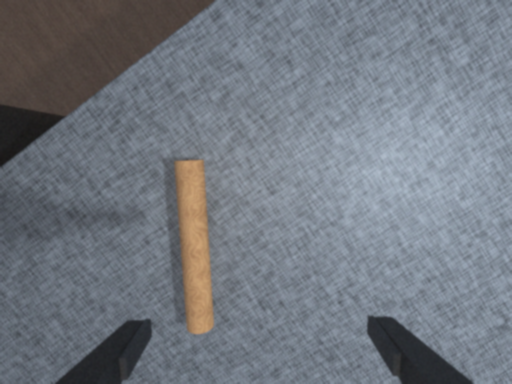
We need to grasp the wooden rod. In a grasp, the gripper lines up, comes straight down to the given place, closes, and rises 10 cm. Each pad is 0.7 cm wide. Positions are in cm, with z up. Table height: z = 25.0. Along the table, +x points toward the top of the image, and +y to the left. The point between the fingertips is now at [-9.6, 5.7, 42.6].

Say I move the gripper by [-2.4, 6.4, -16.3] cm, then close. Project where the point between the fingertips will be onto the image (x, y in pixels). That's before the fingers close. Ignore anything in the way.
[187, 243]

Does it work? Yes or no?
Yes
